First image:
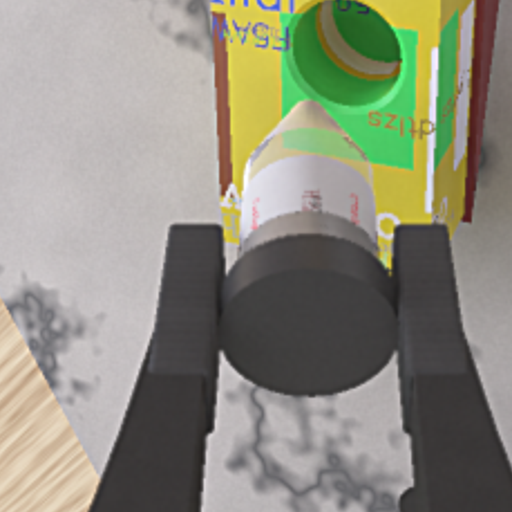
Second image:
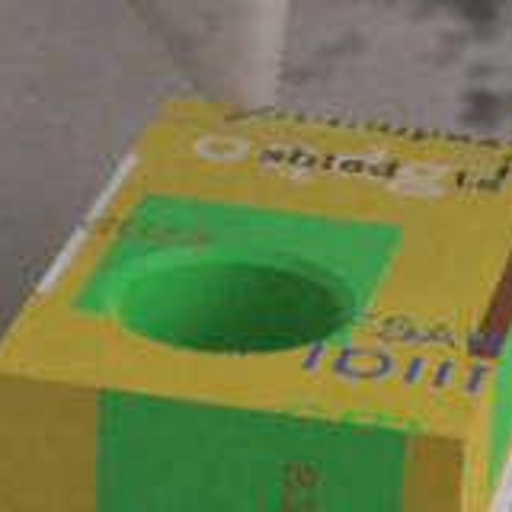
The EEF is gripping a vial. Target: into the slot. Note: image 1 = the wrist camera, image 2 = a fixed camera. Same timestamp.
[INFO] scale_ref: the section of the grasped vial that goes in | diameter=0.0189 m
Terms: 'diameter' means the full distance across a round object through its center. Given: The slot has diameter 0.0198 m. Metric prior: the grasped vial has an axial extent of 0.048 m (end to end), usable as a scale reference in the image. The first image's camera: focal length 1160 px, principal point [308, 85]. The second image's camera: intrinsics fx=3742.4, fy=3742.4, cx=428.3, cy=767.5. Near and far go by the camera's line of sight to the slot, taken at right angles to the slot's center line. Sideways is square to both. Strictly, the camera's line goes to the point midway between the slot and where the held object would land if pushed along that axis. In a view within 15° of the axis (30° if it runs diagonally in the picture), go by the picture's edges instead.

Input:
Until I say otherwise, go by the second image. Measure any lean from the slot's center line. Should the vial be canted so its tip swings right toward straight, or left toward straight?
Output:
Left

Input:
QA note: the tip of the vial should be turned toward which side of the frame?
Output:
Left

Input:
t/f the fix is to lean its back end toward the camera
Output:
true

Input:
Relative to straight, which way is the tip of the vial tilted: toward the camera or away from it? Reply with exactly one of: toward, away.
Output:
toward

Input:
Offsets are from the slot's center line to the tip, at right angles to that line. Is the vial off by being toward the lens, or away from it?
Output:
Away from the lens, 3.1 mm.

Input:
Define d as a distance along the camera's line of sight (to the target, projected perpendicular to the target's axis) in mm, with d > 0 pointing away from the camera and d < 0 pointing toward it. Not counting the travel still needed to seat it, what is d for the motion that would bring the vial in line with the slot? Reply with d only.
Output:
-3.1
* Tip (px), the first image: [308, 111]
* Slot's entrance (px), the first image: [344, 55]
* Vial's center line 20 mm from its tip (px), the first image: [308, 192]
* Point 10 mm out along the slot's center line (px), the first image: [323, 79]
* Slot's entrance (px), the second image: [229, 298]
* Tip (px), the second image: [248, 113]
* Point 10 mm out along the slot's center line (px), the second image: [233, 191]
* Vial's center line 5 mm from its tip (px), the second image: [232, 56]
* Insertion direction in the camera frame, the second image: [-0.06, 0.84, 0.53]
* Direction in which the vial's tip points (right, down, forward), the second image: [0.26, 0.91, 0.31]
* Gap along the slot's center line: 15.8 mm
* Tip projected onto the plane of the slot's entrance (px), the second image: [242, 283]
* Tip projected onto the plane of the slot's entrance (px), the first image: [341, 73]
